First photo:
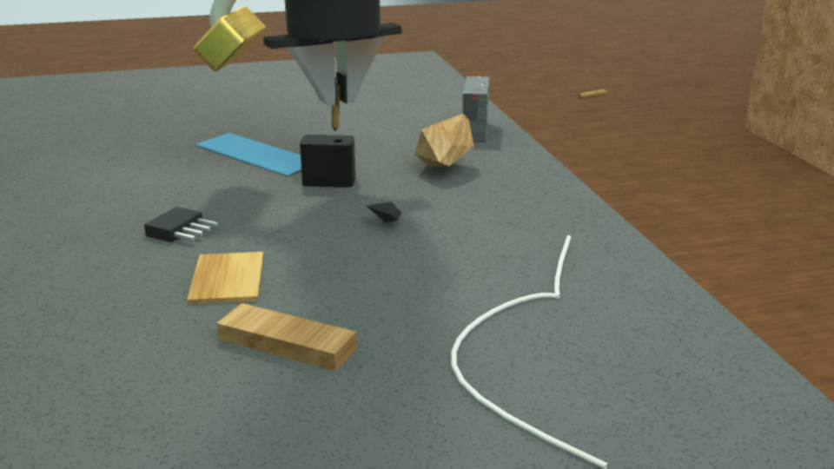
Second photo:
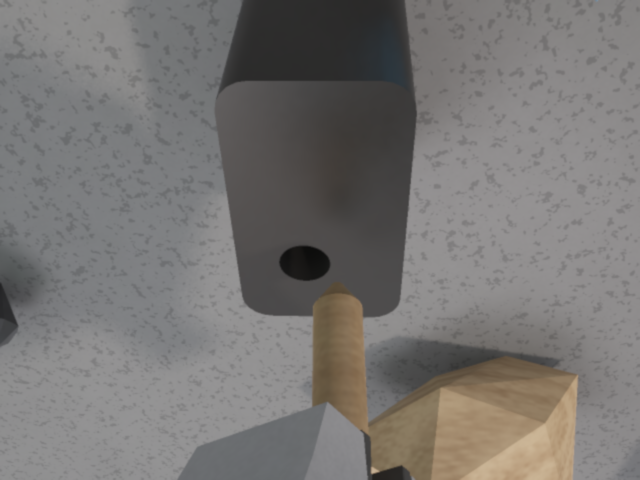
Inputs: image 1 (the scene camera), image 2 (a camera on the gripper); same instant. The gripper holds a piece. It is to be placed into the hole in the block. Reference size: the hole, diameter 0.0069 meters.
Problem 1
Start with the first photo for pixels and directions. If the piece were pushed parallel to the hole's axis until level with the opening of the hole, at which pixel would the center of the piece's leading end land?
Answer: (335, 138)
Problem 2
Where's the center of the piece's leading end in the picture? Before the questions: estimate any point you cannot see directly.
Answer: (335, 130)
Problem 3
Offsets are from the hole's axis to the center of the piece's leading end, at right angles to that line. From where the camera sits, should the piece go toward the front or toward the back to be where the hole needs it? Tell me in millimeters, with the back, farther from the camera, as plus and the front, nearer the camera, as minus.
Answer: -4.9 mm
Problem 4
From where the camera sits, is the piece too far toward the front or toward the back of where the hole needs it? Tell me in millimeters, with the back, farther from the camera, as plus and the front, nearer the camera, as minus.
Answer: +4.9 mm
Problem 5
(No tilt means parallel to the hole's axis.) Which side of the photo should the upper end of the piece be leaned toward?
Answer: The left.
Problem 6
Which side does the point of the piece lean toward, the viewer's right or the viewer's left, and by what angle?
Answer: The viewer's left, 4°
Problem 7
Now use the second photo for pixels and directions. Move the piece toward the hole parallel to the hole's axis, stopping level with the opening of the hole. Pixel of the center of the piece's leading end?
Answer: (338, 249)
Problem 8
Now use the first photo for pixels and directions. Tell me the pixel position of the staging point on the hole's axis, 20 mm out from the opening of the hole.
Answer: (336, 115)
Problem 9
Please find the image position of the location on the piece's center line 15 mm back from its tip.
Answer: (335, 111)
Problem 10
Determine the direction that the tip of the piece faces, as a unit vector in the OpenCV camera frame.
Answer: [-0.06, 0.91, 0.40]
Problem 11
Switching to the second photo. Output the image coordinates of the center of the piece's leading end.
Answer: (337, 285)
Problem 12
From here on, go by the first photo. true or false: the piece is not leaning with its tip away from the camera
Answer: true
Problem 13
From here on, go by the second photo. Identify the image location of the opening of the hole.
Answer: (304, 263)
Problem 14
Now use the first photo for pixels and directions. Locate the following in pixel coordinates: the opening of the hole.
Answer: (338, 140)
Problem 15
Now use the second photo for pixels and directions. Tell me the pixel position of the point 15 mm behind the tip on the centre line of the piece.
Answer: (339, 392)
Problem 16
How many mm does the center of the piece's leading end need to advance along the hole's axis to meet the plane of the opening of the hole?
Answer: 6.3 mm
